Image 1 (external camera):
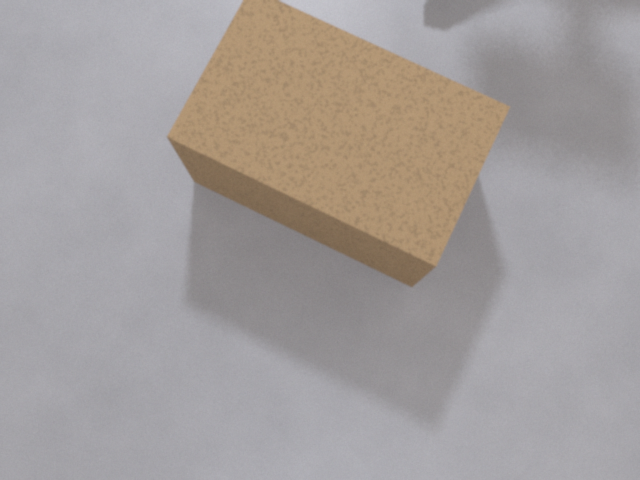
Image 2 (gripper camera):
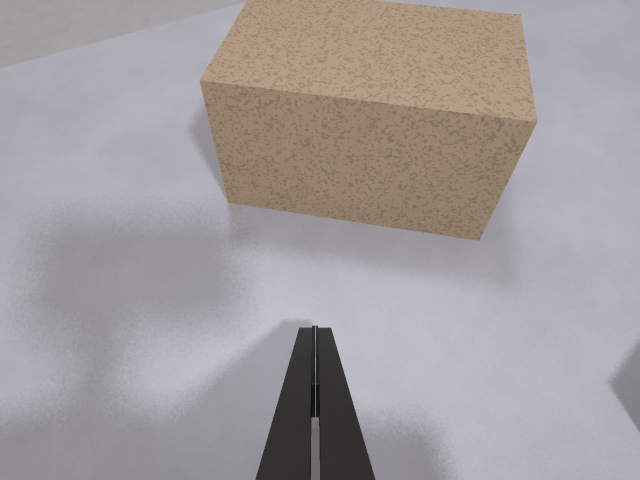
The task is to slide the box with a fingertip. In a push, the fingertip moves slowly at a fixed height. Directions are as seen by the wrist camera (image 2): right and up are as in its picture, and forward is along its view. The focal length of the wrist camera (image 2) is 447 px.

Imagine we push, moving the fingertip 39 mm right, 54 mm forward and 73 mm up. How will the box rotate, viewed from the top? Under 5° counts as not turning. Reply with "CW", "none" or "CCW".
CCW

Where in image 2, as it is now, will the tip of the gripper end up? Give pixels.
[405, 147]

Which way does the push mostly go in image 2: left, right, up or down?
up

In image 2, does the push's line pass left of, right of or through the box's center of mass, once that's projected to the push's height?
Right of it
